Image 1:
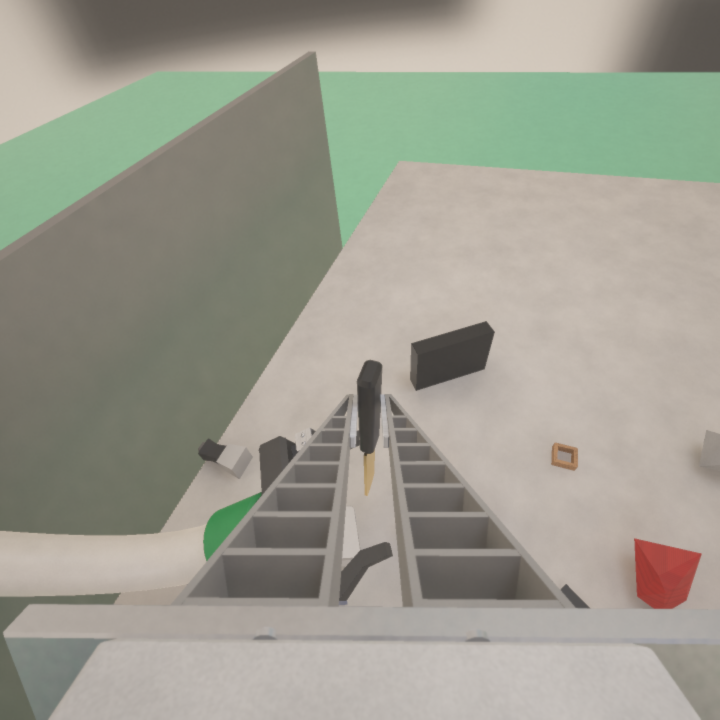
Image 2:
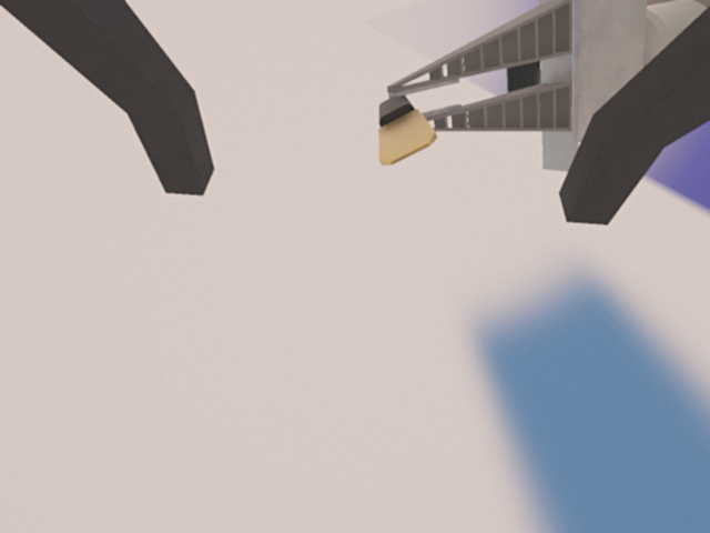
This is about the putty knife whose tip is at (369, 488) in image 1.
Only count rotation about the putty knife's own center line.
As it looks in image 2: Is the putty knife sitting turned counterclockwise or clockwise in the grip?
counterclockwise

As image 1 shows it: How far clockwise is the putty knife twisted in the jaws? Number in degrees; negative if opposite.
+18

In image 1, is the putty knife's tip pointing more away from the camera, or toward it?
away

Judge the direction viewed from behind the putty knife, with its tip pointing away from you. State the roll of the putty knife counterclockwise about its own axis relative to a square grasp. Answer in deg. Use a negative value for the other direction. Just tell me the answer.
-18
